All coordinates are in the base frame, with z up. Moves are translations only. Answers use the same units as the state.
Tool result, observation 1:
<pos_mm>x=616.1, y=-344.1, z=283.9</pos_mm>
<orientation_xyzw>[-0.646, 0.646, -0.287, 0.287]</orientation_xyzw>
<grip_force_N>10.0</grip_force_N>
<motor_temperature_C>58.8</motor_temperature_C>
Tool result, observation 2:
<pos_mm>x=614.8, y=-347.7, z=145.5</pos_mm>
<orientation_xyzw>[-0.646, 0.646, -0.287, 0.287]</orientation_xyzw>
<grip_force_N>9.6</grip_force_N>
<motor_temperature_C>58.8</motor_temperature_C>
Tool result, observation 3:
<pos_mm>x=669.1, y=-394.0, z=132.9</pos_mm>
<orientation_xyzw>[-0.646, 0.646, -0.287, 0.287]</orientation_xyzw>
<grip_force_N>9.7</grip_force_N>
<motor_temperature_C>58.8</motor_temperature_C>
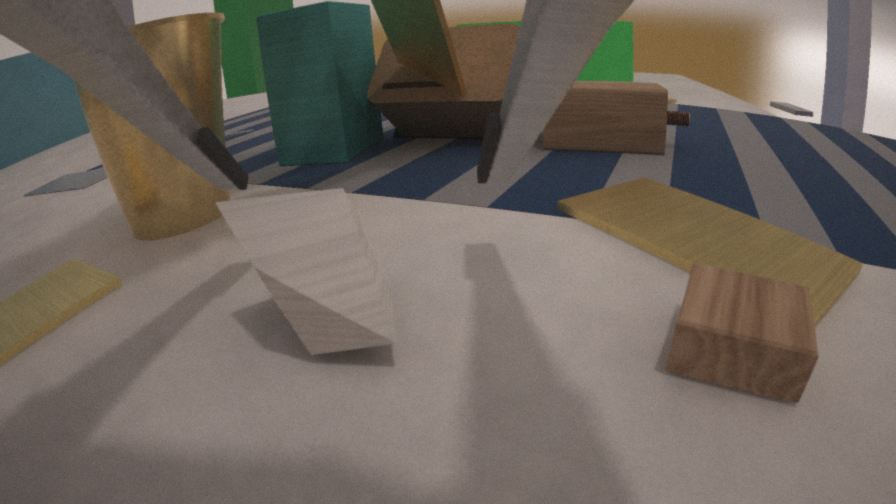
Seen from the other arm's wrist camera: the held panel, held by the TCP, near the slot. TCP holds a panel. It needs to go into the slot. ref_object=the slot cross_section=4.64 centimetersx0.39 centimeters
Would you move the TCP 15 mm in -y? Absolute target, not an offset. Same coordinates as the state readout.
x=669.1, y=-409.0, z=132.9
